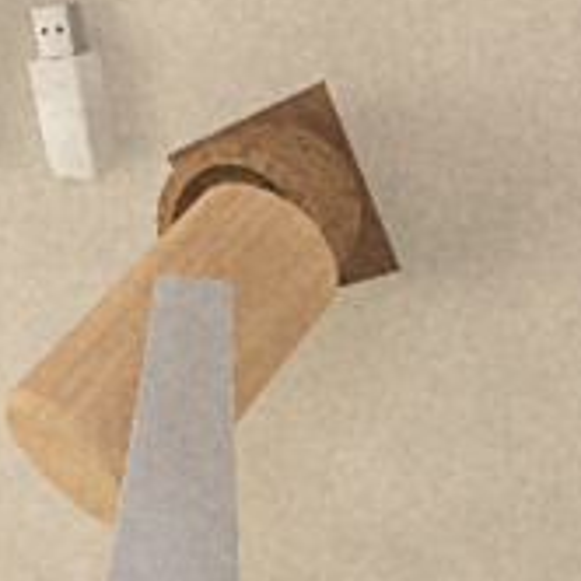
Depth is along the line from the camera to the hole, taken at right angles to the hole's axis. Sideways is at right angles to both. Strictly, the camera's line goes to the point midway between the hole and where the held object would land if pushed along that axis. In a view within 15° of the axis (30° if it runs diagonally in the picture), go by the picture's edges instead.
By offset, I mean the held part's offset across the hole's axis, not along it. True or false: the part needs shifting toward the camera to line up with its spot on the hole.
False
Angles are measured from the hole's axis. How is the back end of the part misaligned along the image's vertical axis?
Tilted down
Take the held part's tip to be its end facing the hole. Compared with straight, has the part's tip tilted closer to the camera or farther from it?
Closer to the camera.
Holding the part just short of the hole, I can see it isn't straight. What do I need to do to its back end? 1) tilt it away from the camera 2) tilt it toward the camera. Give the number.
2
